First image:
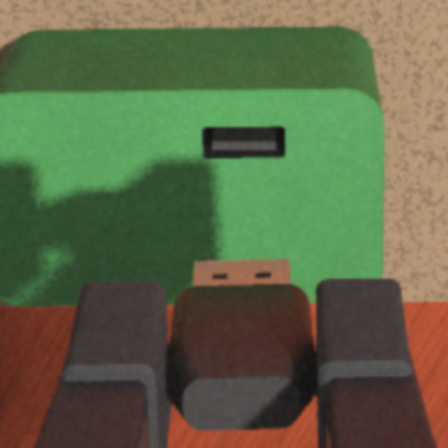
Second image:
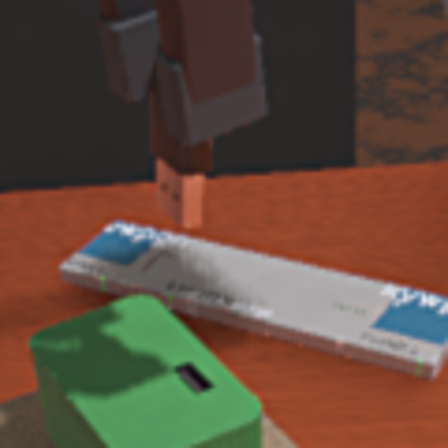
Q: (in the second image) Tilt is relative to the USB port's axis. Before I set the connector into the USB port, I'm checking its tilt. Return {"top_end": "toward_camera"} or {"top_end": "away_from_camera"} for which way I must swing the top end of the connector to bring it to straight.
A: {"top_end": "toward_camera"}
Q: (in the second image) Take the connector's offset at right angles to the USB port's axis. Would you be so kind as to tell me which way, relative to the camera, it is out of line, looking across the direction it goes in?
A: Toward the camera
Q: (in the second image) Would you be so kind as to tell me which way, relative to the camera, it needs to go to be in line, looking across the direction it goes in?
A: Away from the camera
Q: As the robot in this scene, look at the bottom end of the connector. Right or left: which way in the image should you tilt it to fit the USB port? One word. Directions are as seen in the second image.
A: right
